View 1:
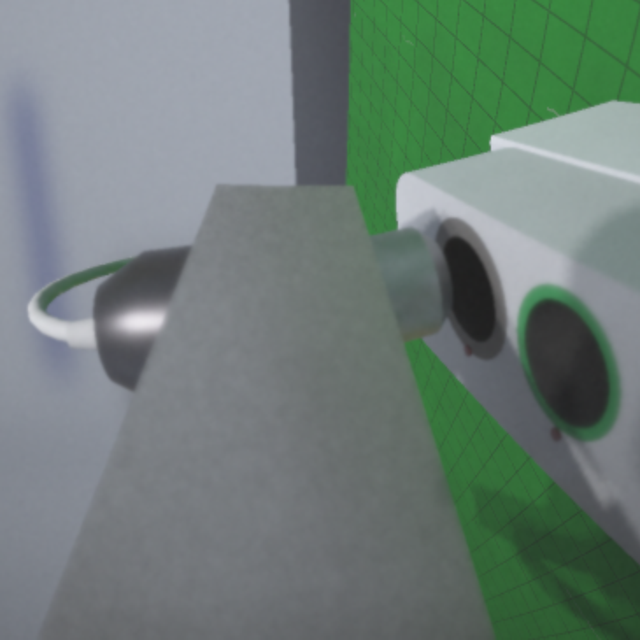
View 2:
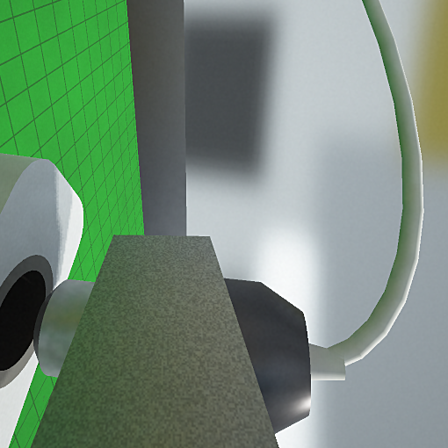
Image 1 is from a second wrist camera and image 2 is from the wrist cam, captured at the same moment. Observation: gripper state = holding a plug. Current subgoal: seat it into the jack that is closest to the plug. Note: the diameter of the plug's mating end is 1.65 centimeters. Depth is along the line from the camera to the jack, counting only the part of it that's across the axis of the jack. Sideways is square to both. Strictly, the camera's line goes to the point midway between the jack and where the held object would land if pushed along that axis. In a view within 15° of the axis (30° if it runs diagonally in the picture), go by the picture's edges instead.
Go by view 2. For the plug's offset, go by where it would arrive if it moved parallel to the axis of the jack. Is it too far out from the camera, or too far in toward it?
Too far out from the camera, 3.6 mm.
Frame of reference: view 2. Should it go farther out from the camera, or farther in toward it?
Farther in toward the camera, 3.6 mm.
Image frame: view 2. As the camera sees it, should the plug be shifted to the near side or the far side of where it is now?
the near side
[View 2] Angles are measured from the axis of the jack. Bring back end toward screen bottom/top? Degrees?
Toward screen bottom, 5°
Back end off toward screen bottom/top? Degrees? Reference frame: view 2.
Toward screen top, 5°
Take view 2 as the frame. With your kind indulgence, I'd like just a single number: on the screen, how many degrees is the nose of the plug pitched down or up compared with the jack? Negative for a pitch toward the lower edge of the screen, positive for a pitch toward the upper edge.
-5°
